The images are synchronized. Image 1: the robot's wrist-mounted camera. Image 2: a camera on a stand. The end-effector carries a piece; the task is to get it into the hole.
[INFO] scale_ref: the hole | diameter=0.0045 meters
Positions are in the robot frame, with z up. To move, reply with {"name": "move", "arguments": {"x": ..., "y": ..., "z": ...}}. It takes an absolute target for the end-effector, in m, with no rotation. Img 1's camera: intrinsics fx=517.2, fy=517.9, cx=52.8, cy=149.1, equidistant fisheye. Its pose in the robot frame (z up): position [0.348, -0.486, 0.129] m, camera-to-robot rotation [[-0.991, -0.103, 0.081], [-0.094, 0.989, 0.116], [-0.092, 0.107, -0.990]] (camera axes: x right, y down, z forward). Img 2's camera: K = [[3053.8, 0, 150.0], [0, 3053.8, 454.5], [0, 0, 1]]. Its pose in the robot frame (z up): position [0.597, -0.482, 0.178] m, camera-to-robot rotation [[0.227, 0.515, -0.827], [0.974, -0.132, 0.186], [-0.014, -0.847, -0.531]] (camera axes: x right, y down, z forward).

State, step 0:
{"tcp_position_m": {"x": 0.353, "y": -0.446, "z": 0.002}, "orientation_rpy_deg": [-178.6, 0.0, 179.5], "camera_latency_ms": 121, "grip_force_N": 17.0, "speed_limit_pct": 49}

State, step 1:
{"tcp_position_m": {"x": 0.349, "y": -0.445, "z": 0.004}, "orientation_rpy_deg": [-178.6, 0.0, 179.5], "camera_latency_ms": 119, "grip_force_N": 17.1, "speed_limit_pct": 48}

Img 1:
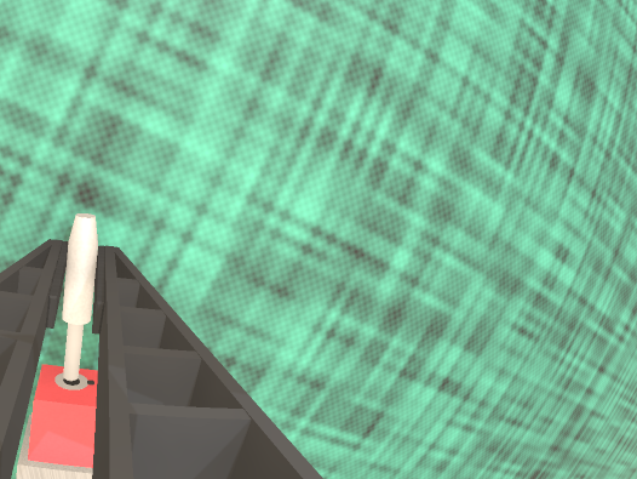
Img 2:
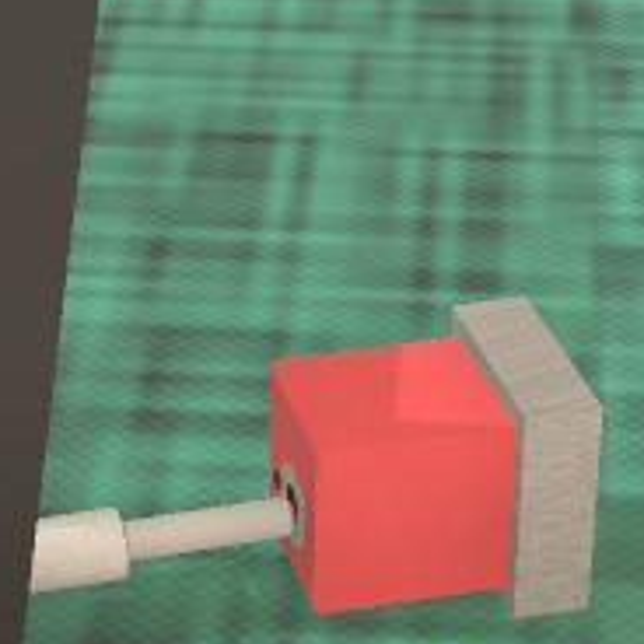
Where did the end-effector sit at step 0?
{"x": 0.353, "y": -0.446, "z": 0.002}
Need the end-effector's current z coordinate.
0.004 m
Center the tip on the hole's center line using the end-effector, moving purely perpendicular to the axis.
{"name": "move", "arguments": {"x": 0.349, "y": -0.445, "z": 0.005}}
